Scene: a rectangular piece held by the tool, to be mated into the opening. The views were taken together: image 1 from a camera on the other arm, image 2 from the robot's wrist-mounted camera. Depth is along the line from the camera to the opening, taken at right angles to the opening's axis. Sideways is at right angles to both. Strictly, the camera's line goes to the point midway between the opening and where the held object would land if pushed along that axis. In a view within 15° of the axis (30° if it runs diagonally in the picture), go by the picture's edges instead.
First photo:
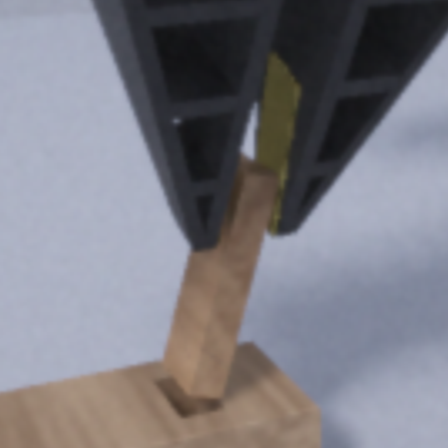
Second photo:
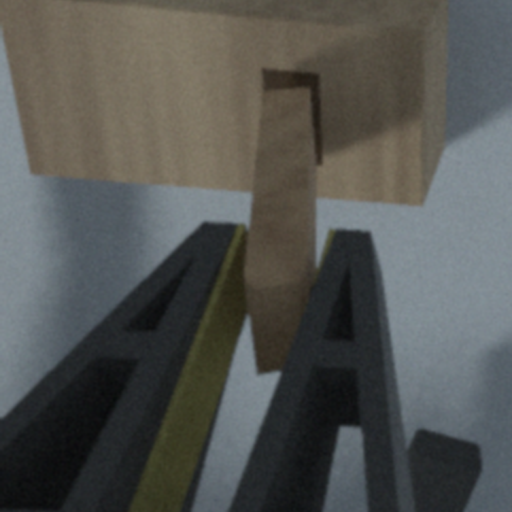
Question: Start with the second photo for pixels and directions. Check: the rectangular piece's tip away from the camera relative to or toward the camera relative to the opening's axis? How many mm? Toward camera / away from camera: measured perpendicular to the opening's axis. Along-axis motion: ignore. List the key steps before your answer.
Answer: The second photo: tip at (290, 127), opening at (293, 118)
The first photo: tip at (189, 384), opening at (188, 394)
Let g be the gap along the axis, d the offset away from the second photo's camera, and s the offset to the right in the second photo
s ≈ 0.4 mm
In the second photo it looks 1.2 mm out along the axis: 0.59 g + 0.81 d = 1.2
In the first photo it looks 1.5 mm out along the axis: 0.89 g - 0.45 d - 0.1 s = 1.5
Solving: g = 1.8 mm, d = 0.2 mm
Answer: 0.2 mm away

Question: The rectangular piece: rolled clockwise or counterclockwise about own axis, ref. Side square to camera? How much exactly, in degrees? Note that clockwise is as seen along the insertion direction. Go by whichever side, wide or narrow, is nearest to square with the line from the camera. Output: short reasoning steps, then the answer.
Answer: Across its tip, its midline runs from (273, 129) to (306, 126)
Square to the camera, that would run from (273, 127) to (306, 127)
So it's rolled about 6° counterclockwise
Answer: 6 degrees counterclockwise

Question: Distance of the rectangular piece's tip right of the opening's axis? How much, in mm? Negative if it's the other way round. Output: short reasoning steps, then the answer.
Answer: Tip at (290, 127), opening at (293, 118)
Gap along the axis ≈ 1.8 mm
Pushed straight in, it lands at (295, 120)
Its miss has a component of 3.1 px right
Scale that way ≈ 8.34 px/mm
Offset = 3.1 / 8.34 = 0.4 mm
Answer: 0.4

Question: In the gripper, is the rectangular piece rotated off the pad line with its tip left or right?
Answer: Left

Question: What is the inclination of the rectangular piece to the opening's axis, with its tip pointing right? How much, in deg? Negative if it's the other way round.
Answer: -15

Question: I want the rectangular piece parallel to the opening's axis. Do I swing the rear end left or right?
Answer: Left
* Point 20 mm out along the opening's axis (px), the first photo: (179, 270)
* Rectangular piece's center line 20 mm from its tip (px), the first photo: (221, 258)
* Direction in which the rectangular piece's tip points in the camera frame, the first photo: [-0.23, 0.93, 0.27]
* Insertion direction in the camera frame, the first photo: [0.06, 0.93, 0.38]
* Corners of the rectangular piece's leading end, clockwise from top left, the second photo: (269, 92), (303, 90), (309, 161), (277, 164)
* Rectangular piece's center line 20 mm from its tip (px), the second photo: (285, 228)
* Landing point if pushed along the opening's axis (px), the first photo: (190, 394)
